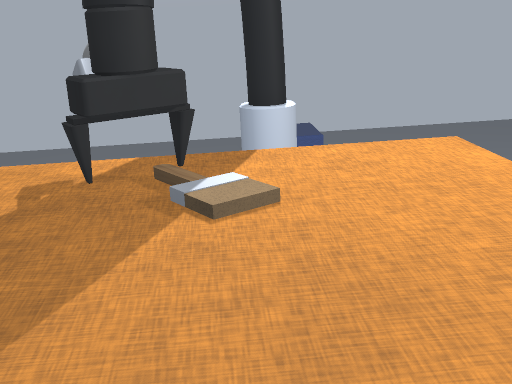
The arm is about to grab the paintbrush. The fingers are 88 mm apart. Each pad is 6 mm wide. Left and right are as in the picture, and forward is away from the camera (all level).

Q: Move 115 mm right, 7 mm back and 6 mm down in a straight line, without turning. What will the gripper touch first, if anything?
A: The paintbrush
